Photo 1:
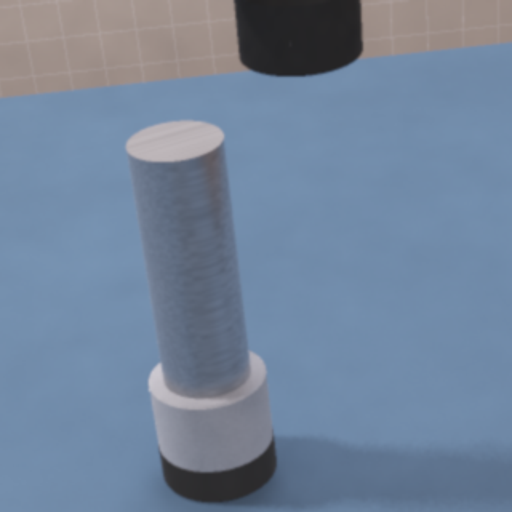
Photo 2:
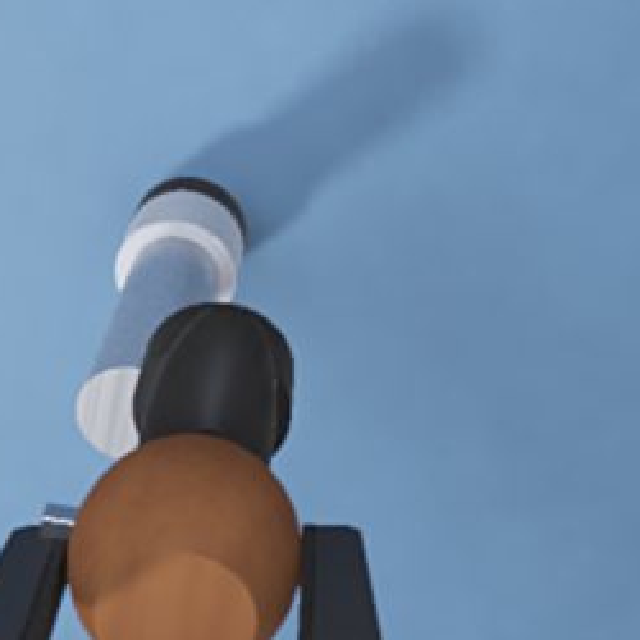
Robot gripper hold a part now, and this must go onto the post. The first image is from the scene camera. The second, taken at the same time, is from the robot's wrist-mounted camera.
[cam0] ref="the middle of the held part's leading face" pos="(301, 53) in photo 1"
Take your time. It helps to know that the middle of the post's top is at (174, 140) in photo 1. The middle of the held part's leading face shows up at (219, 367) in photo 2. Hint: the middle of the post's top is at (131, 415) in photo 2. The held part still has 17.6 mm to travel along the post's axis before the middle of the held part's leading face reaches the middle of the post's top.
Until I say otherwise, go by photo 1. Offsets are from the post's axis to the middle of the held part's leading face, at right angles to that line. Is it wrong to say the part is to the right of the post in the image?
No
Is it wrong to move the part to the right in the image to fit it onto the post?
Yes
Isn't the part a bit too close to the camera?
Yes
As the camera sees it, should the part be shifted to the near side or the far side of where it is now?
the far side
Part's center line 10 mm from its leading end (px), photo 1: (297, 7)
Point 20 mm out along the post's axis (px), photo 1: (162, 52)
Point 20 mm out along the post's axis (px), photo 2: (113, 475)
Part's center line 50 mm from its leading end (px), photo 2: (187, 550)
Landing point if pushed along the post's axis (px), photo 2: (229, 320)
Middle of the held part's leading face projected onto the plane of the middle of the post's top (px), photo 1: (307, 131)
